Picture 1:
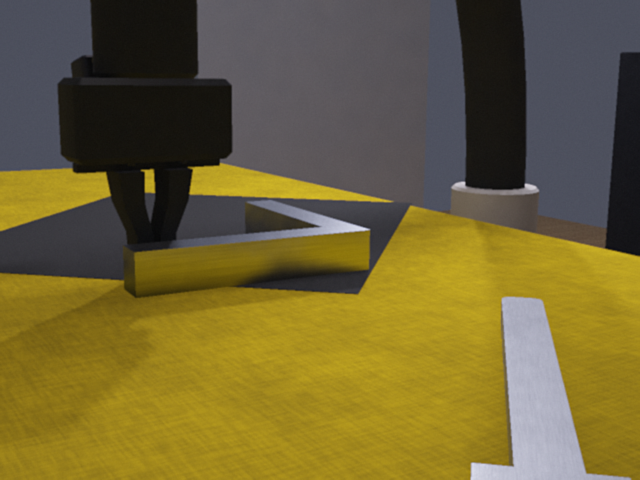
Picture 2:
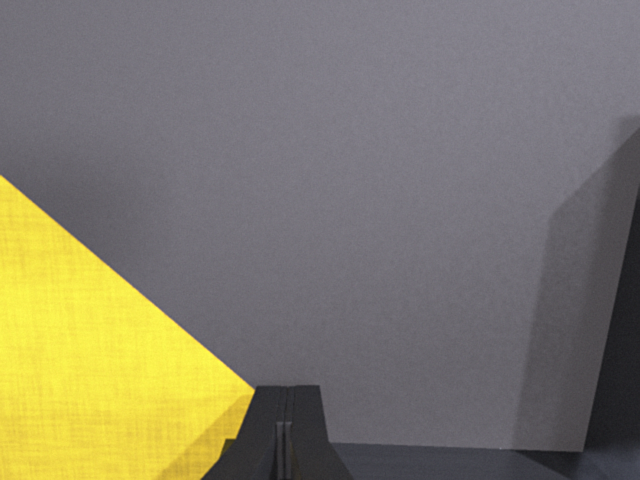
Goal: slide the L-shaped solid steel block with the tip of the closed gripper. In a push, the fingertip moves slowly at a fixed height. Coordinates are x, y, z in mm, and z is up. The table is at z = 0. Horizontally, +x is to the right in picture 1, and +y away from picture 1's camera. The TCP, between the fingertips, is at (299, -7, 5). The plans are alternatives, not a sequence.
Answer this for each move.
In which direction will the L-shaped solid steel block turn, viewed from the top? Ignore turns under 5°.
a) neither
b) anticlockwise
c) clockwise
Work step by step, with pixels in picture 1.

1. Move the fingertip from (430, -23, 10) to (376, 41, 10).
Center of mass: (272, 244)
Path: (353, 271) to (273, 250)
Looking along the push, its line passes 1 mm left of the center of mass.
That leaves almost no lever to turn it.
Answer: a

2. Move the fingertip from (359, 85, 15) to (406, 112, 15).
Center of mass: (272, 244)
Path: (254, 231) to (316, 226)
Looking along the push, its line passes 45 mm left of the center of mass.
Pushing on the left turns it clockwise.
Answer: c

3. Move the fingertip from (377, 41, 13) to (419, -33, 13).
Center of mass: (272, 244)
Path: (275, 246) to (336, 270)
Looking along the push, its line passes 1 mm left of the center of mass.
That leaves almost no lever to turn it.
Answer: a
